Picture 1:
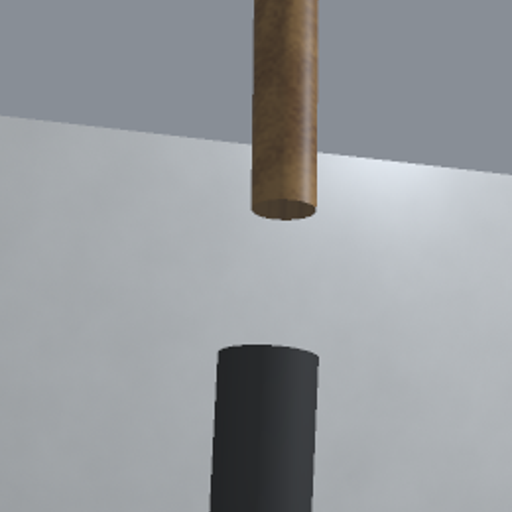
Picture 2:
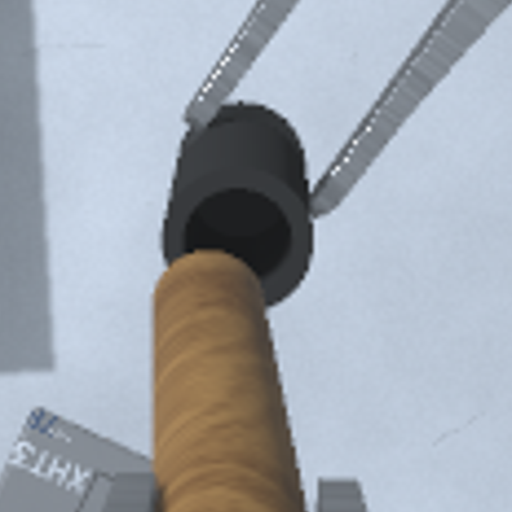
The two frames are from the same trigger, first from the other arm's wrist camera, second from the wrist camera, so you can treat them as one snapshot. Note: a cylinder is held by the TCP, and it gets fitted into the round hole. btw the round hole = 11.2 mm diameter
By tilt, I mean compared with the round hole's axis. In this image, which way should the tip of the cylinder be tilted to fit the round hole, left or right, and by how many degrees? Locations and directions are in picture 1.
Left, 2.1 degrees
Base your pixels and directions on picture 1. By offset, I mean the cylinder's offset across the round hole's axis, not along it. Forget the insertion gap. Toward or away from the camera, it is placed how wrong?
Too far away from the camera
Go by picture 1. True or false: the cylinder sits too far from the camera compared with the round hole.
True
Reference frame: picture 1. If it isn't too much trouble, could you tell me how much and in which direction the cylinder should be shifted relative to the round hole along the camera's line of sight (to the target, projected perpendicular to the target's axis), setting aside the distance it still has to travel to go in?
2.4 mm toward the camera
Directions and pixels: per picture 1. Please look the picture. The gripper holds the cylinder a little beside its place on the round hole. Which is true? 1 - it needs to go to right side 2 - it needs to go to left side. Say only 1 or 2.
2
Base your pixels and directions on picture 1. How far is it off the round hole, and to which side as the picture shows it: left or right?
1.3 mm to the right
